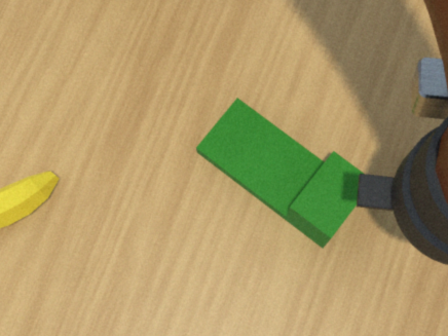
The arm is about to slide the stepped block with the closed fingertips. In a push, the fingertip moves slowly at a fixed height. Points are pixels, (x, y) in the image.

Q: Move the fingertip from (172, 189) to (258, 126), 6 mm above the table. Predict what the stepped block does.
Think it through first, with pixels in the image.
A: In the image, it goes mostly right.
The center of mass is at (300, 183). Projected to the push's height, it's at (299, 187).
The push's line passes above the center of mass.
Pushing right, above the center of mass, turns it clockwise.
Answer: It slides, and turns clockwise by about 35° (seen from above).
